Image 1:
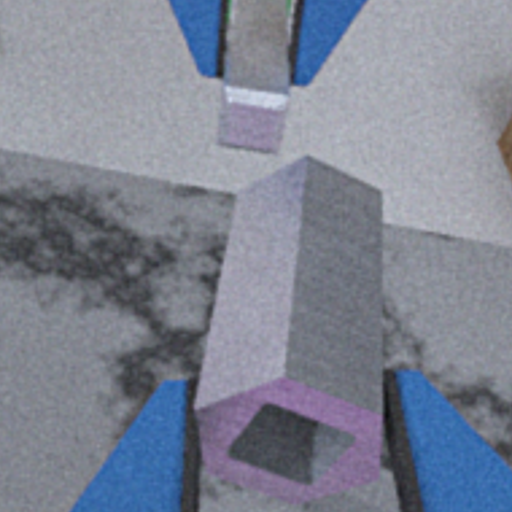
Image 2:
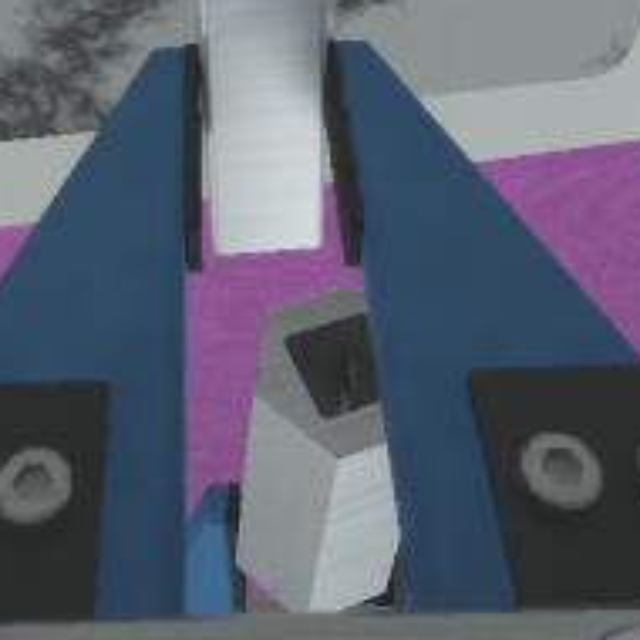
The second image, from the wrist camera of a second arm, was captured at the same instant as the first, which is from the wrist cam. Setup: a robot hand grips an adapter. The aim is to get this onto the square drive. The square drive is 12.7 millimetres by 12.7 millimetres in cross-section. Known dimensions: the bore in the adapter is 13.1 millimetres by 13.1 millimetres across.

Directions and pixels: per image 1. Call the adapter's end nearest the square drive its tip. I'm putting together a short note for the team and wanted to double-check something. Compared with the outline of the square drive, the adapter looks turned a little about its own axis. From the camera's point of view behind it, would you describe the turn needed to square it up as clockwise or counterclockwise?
Counterclockwise
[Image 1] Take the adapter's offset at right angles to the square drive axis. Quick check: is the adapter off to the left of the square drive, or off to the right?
It's off to the right.
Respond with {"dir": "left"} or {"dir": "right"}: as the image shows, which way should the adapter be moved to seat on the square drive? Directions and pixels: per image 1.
{"dir": "left"}
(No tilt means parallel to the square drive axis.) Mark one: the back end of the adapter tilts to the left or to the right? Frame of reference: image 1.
left
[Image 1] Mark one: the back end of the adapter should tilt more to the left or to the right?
right
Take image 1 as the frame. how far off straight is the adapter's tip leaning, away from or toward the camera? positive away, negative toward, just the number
-4°
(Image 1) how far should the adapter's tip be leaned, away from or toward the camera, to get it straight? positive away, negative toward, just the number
+4°
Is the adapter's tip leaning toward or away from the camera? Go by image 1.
It's leaning toward the camera.
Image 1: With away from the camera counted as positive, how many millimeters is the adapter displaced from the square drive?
2.7 mm
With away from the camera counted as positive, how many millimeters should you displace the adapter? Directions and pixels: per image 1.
-2.7 mm
